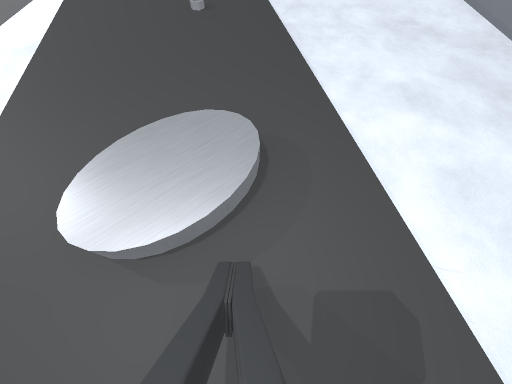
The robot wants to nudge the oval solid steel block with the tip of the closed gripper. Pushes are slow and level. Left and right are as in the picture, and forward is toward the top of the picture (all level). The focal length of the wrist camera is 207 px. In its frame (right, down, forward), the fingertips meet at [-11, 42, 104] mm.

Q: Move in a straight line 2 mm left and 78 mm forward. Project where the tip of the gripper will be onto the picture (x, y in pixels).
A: [238, 154]

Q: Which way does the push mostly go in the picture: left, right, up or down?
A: up

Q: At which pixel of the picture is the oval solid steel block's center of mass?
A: [174, 174]

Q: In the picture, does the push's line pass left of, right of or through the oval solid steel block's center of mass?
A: Right of it

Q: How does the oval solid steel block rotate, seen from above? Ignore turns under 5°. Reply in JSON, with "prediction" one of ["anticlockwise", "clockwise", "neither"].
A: {"prediction": "anticlockwise"}

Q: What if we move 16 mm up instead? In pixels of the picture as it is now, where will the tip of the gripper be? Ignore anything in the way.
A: [231, 271]
